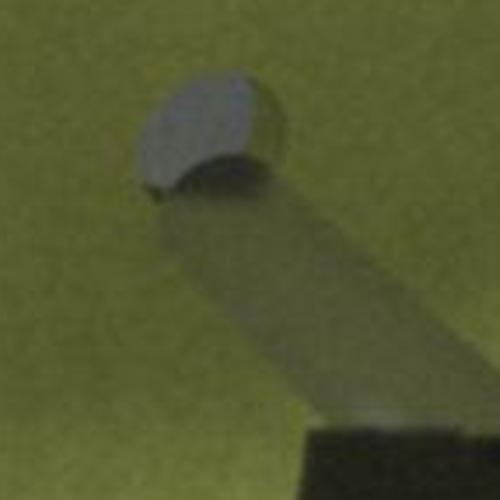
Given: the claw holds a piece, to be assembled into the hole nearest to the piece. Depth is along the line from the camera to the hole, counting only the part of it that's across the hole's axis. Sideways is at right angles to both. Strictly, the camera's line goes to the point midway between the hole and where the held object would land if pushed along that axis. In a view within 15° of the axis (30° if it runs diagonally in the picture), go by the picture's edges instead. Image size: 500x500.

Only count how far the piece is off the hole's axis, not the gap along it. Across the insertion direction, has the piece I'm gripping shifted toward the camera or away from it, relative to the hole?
It has shifted away from the camera.

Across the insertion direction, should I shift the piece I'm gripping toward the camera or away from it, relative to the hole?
I should shift it toward the camera.

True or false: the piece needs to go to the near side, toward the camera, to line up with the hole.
True

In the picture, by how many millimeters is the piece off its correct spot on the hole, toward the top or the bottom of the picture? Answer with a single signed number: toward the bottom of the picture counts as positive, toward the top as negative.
+1.6 mm
